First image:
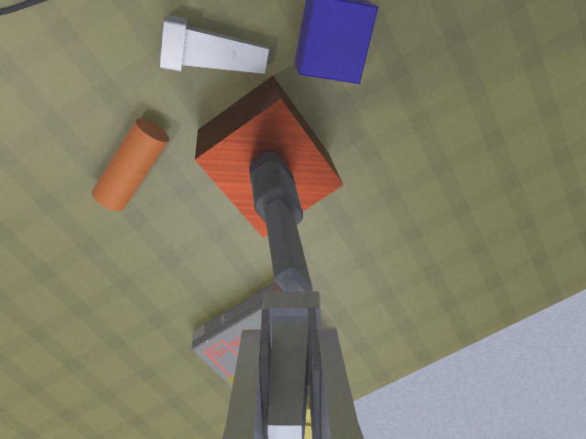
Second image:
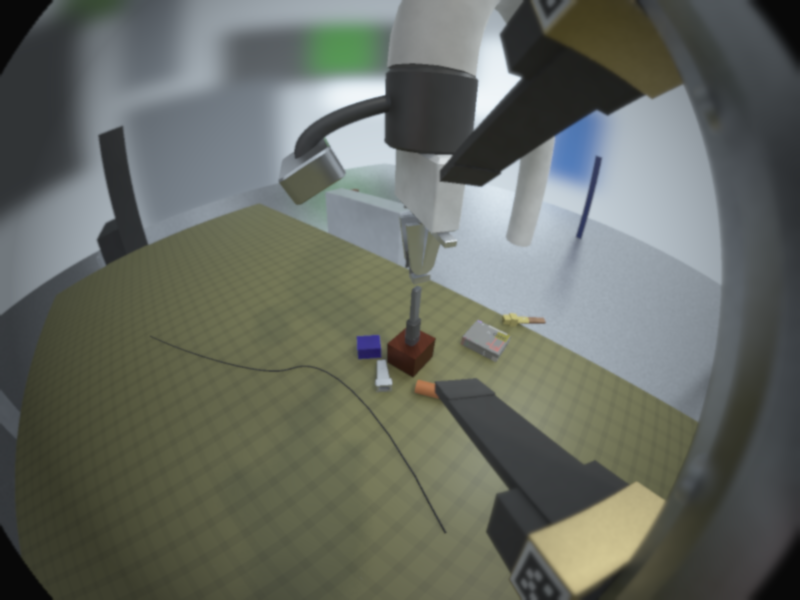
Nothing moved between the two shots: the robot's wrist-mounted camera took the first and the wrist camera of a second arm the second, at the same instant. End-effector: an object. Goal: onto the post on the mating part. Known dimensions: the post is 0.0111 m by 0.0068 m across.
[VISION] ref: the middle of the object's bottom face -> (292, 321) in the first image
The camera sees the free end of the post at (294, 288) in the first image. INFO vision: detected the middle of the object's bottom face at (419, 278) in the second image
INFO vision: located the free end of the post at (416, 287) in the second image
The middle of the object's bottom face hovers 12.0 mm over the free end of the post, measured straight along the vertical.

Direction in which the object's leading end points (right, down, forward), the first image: [0.03, -0.37, 0.93]
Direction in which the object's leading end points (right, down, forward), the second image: [0.03, 0.69, 0.72]
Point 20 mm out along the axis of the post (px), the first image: (304, 337)
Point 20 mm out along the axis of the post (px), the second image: (418, 270)

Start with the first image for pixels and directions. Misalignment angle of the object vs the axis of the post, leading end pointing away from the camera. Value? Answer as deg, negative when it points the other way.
8

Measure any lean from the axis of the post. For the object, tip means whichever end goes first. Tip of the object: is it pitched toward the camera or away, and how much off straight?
Away, 8°

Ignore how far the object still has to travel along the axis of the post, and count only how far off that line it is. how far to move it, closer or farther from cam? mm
closer, 1.2 mm

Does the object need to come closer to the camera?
Yes.

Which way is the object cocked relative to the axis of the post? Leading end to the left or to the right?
Right

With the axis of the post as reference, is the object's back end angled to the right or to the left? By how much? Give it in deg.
Left, 8°
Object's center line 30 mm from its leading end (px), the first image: (287, 403)
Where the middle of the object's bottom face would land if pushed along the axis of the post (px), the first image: (287, 293)
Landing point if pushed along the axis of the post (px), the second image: (418, 288)

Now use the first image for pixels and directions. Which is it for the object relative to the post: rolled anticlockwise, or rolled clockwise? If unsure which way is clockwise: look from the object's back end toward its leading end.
Clockwise

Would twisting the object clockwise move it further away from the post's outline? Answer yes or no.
Yes
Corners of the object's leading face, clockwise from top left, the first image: (264, 290), (320, 290), (320, 351), (266, 351)
